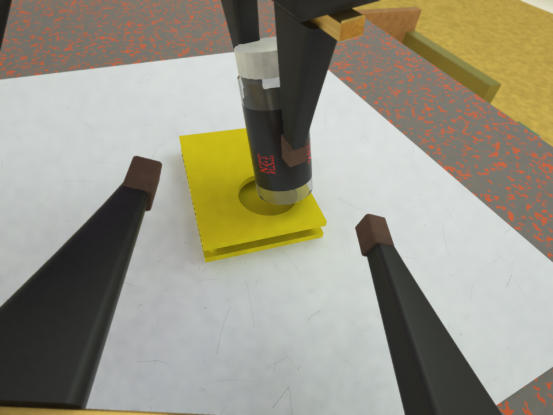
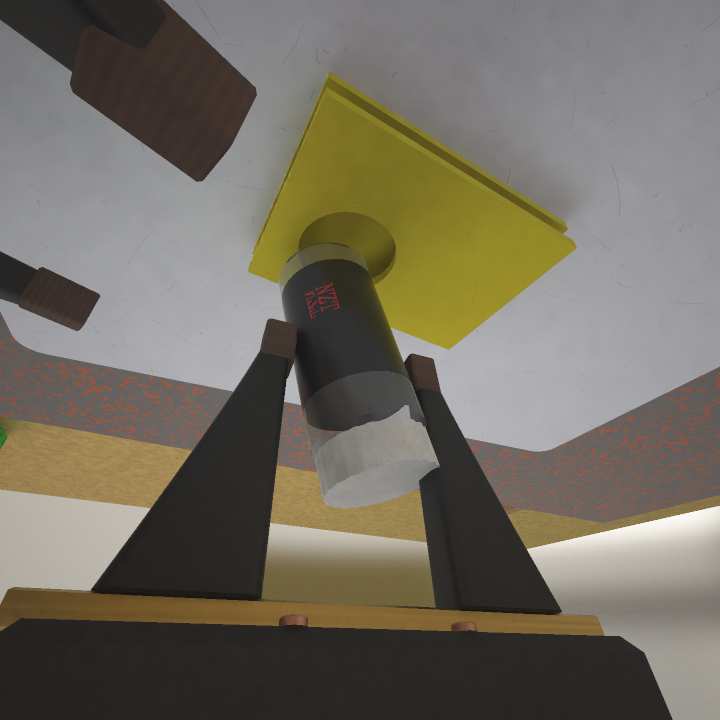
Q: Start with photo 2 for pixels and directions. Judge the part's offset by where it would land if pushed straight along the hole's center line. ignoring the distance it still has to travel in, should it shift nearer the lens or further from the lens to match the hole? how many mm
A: nearer the lens, 6.7 mm

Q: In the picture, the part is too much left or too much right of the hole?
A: Too much left

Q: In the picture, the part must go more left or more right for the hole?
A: More right

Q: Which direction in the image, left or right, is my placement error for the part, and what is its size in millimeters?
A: Left, 9.1 mm

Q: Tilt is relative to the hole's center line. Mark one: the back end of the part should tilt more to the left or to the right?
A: left

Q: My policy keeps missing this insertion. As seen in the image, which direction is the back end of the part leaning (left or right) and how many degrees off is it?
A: Right, 15 degrees
